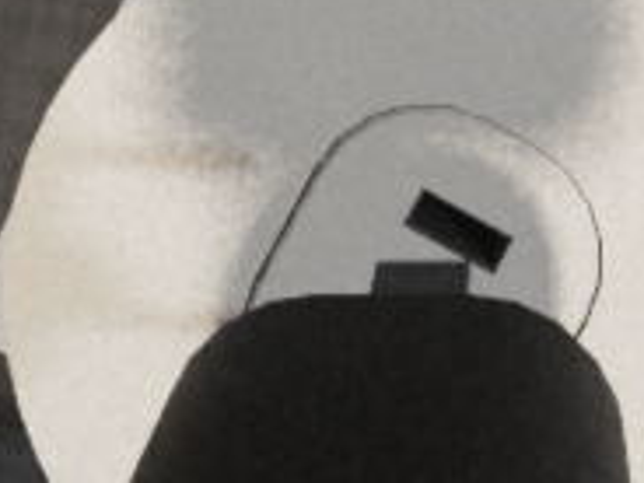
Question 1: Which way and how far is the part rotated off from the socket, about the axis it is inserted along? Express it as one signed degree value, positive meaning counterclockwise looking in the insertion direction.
+28°
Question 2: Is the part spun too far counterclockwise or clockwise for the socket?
Counterclockwise
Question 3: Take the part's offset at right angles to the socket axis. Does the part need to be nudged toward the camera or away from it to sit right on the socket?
Away from it
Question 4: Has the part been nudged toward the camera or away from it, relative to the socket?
Toward it
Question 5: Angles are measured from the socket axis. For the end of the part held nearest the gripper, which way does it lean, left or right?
right
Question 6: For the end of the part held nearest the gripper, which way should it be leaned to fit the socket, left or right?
left
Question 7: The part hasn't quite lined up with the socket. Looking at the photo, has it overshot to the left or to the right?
It has overshot to the right.
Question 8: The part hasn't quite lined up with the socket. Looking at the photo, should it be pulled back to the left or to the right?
It should be pulled back to the left.
